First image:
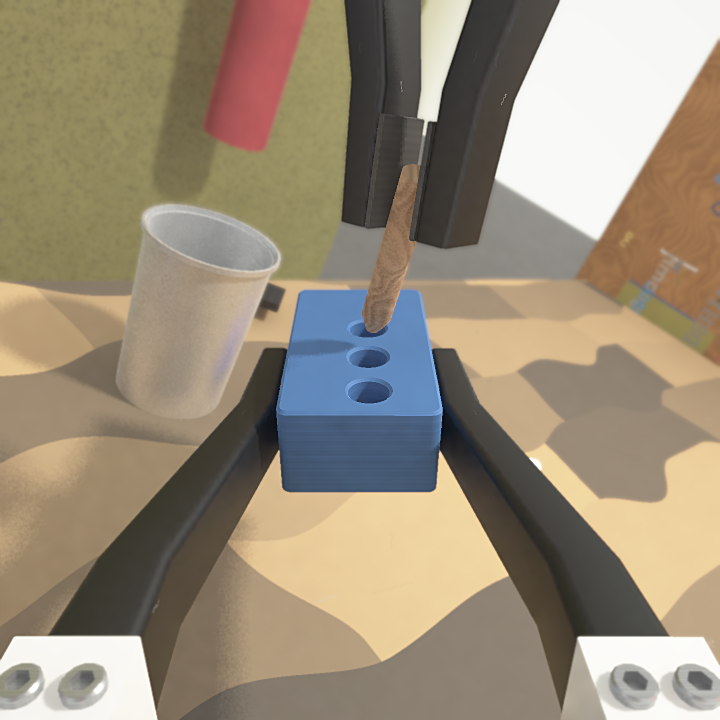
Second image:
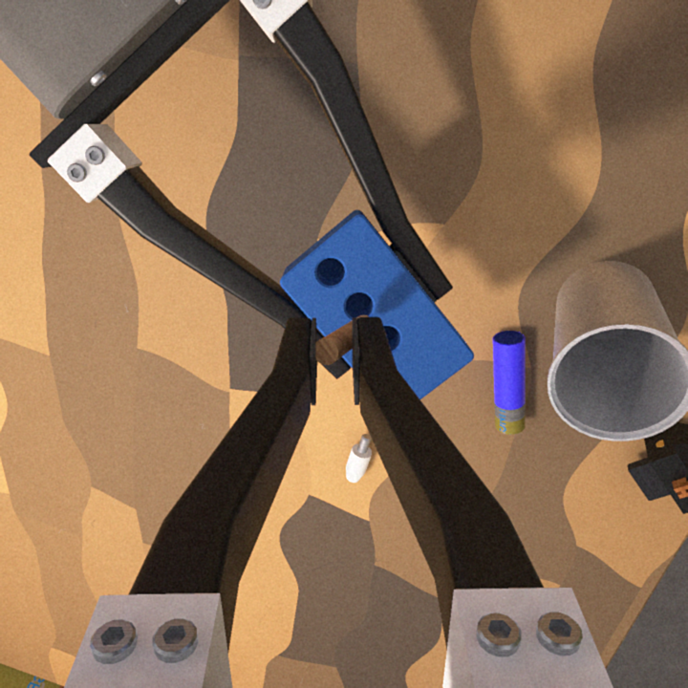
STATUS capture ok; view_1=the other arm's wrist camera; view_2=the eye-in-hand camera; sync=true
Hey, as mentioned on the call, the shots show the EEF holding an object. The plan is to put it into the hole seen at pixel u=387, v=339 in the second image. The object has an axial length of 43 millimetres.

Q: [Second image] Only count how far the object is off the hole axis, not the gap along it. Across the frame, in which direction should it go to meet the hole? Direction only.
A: right
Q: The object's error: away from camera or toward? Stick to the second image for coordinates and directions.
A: Toward the camera.
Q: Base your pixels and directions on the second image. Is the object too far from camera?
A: No
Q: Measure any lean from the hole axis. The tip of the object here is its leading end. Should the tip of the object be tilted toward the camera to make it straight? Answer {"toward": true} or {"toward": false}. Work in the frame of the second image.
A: {"toward": true}
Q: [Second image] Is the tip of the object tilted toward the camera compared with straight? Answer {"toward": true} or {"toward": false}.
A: {"toward": false}
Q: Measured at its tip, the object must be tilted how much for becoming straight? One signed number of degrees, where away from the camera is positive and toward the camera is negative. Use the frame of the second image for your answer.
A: -8°
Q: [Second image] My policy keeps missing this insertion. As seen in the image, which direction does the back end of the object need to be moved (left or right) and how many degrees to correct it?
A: Right, 17 degrees
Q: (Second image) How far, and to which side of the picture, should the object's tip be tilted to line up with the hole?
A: 17° to the left
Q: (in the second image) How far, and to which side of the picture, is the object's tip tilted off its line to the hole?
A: 17° to the right
